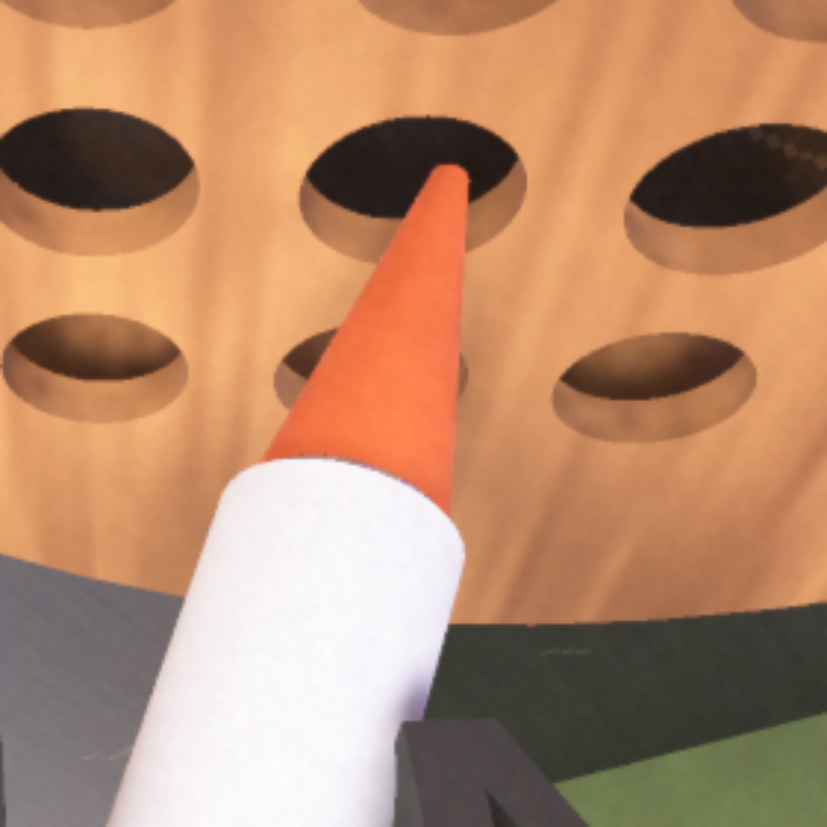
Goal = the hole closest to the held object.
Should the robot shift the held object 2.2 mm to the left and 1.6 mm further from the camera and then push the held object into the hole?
No. Swing the held object's back end 14° to the right and 5° further from the camera, pivoting on its leading end. Then make that move, and slide it straight in.
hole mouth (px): (411,195)
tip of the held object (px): (449,178)
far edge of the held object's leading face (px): (449,191)
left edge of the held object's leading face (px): (431,176)
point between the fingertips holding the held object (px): (191,788)
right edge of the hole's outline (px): (526,184)
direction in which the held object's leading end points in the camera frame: [0.33, -0.84, 0.43]
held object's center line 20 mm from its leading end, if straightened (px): (460,480)
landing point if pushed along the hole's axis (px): (449,172)
